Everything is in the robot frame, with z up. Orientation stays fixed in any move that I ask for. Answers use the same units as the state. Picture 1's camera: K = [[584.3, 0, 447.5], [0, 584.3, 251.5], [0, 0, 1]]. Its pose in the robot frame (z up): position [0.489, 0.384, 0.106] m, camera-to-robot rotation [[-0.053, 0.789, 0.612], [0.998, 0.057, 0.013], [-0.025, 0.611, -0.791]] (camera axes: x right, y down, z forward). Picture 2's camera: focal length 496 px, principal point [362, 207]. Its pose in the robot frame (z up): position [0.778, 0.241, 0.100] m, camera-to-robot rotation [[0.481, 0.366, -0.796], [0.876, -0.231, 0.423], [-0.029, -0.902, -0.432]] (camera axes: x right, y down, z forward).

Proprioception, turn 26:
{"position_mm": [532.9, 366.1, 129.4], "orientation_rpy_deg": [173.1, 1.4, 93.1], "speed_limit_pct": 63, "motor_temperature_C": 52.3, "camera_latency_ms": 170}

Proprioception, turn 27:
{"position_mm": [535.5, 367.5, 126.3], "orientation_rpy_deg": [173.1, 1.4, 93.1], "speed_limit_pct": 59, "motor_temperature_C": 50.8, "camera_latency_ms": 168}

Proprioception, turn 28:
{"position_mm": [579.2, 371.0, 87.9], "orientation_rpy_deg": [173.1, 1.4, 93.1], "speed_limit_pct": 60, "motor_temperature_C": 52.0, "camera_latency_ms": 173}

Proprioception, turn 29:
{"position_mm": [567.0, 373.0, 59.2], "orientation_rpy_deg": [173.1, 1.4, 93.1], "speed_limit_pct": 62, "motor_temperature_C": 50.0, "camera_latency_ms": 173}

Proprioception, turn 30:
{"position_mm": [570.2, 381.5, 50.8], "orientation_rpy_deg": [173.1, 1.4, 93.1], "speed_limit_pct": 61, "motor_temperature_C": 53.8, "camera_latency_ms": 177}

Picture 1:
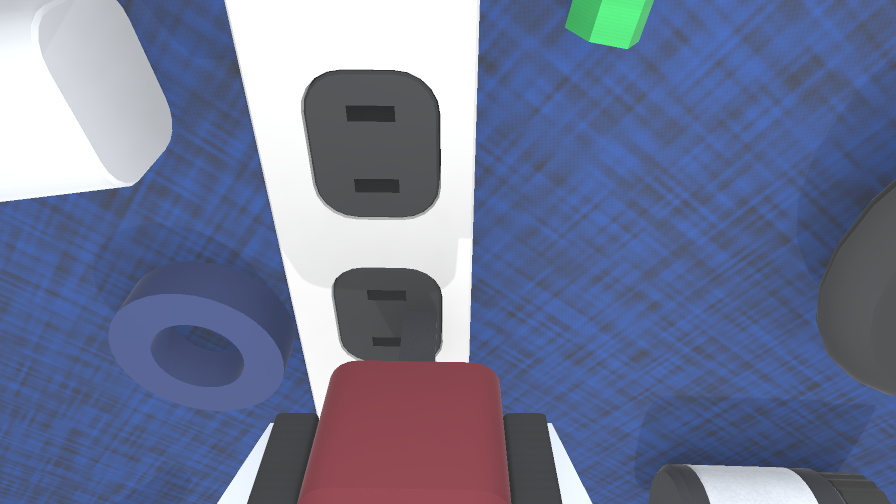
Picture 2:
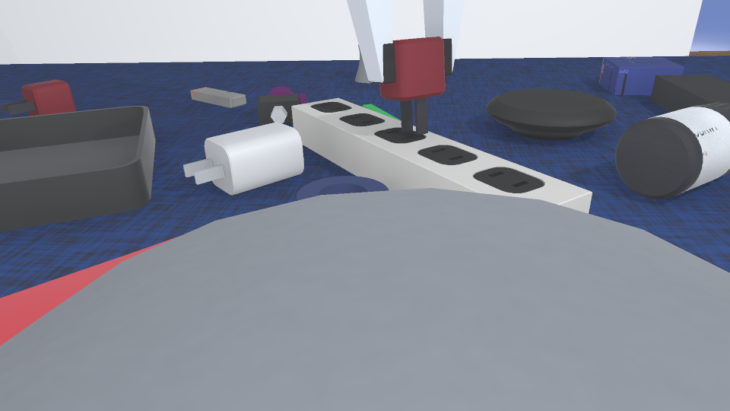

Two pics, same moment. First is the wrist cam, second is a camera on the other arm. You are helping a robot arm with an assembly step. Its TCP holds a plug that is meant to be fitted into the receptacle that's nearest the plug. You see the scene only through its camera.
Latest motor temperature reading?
53.8 C
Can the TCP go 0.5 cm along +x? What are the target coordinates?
[575.2, 381.5, 50.8]
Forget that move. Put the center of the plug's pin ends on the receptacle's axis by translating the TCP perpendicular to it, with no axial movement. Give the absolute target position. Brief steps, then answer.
Now at [570.2, 381.5, 50.8]
Move by [-3.9, -6.6, 0.0]
x: 570.2 - 3.9 = 566.3
y: 381.5 - 6.6 = 374.9
z: 50.8 + 0.0 = 50.8
Final answer: [566.3, 374.9, 50.8]
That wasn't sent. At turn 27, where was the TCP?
[535.5, 367.5, 126.3]
